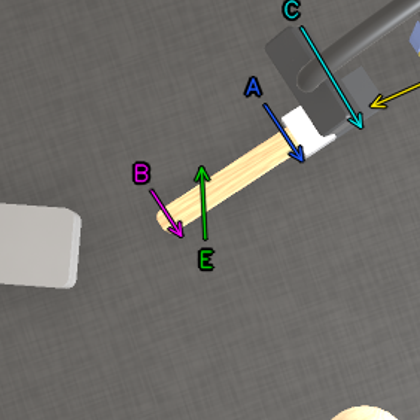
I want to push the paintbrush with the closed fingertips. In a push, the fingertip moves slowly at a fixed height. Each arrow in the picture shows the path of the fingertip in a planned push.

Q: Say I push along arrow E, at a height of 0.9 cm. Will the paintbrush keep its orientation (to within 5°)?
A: No
